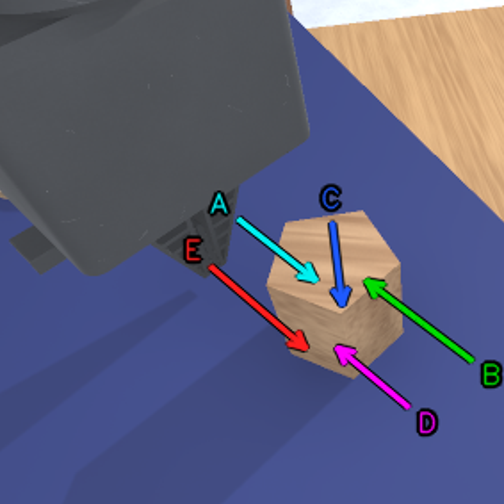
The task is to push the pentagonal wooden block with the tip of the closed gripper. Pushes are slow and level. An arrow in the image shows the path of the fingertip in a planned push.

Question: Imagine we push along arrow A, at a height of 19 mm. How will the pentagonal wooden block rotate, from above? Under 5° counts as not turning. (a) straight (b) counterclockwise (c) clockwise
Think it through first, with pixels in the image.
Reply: The push goes from (239, 219) to (314, 279).
In the image, it goes mostly right.
The center of mass is at (338, 295). Projected to the push's height, it's at (339, 299).
The push's line passes through the center of mass.
Pushing right, through the center of mass, slides it with almost no turn.
Answer: a
